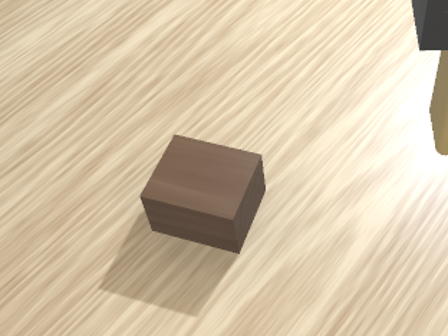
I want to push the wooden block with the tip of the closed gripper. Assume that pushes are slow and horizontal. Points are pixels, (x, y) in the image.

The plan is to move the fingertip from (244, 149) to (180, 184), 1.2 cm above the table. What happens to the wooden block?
It slides, and turns counterclockwise by about 25° (seen from above).
